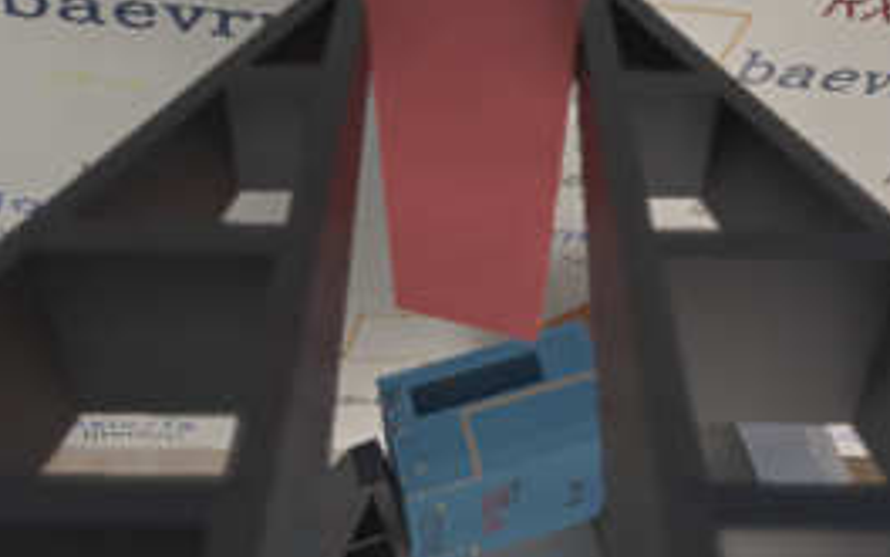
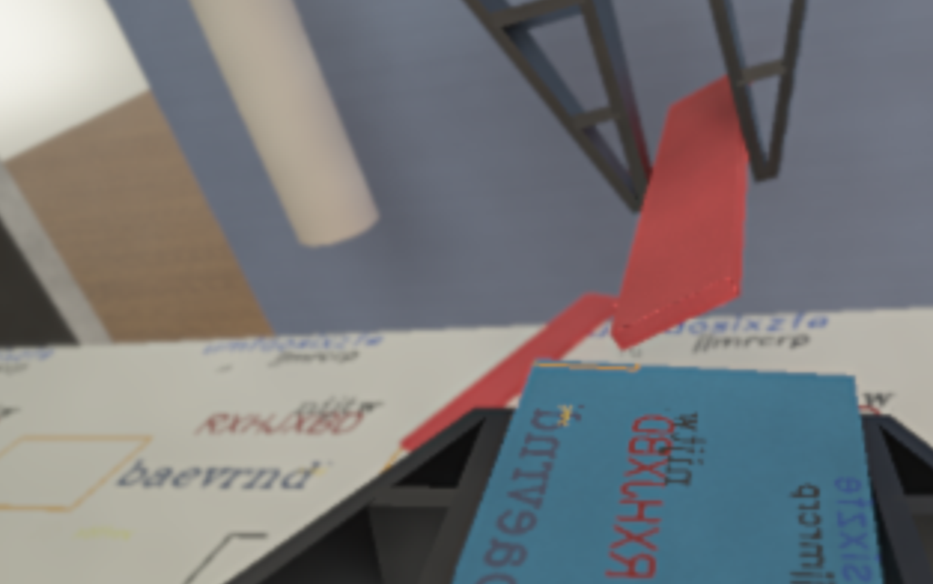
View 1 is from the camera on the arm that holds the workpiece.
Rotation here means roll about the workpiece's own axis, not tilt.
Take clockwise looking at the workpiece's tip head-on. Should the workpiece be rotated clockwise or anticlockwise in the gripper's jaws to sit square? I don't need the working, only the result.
Clockwise
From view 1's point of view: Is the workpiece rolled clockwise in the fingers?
Yes
